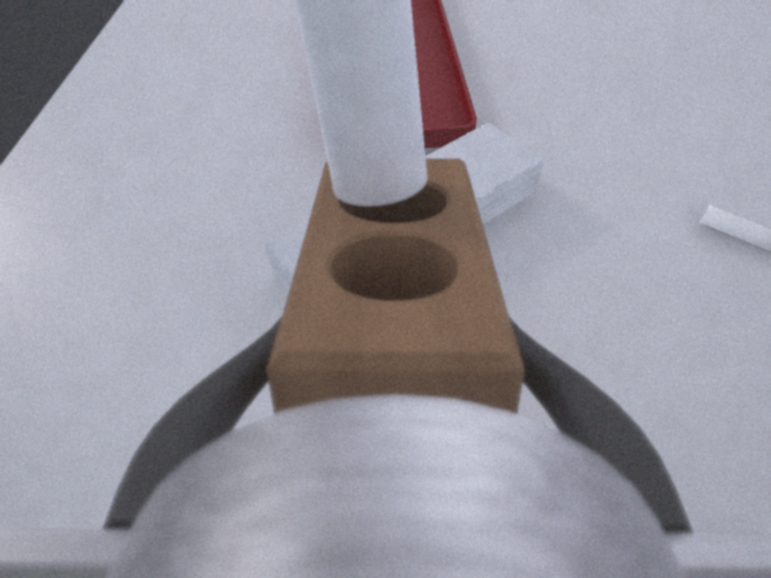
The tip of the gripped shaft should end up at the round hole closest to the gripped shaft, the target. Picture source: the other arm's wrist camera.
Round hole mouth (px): (394, 197)
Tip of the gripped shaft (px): (380, 182)
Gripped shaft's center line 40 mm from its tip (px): (357, 27)
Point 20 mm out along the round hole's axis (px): (394, 124)
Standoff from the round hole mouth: 2.6 mm
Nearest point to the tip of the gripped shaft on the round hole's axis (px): (394, 188)
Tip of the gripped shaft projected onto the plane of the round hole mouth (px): (380, 191)
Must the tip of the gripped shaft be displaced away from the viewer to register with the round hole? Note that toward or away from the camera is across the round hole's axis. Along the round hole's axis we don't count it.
No
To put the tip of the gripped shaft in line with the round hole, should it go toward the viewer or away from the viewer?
Toward
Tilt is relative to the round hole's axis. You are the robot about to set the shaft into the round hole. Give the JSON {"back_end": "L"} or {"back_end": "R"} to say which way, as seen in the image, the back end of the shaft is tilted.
{"back_end": "L"}
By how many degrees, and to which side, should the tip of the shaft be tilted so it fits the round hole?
6.9° to the left
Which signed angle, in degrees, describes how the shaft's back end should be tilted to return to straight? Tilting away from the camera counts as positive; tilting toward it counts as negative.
+3.2°
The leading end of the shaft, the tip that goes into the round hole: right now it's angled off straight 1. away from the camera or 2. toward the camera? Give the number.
1
